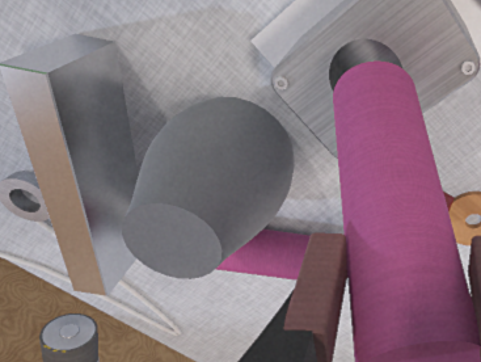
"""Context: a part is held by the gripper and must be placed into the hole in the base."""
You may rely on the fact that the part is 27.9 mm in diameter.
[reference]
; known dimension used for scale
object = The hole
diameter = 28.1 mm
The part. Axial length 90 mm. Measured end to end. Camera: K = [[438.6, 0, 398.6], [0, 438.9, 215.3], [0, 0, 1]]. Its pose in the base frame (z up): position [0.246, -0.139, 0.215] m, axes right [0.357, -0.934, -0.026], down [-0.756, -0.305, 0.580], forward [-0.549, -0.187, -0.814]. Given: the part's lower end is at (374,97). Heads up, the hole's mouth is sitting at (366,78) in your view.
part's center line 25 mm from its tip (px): (384,150)
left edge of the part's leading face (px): (333,93)
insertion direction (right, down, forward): [0.03, -0.58, 0.81]
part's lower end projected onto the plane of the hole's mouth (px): (378,78)
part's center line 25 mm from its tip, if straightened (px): (368,129)
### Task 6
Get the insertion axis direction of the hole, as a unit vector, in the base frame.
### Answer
[0.00, 0.00, -1.00]
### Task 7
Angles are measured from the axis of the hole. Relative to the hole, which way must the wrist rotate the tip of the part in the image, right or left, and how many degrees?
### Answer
Right, 14 degrees
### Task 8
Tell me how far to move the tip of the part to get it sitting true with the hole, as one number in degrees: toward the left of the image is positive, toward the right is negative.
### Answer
-14°
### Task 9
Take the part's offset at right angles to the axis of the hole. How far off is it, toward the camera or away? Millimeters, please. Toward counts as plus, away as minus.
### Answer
+1.3 mm
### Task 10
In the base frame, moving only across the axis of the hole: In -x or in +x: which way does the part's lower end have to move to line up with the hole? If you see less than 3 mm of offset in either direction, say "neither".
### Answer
neither
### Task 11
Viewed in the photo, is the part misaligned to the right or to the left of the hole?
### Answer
Right
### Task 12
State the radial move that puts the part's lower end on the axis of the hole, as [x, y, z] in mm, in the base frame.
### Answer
[-1.8, 4.3, 0.0]
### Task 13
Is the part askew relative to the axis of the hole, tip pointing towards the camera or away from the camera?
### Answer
towards
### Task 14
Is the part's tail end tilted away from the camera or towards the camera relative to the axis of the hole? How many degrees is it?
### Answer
15 degrees away
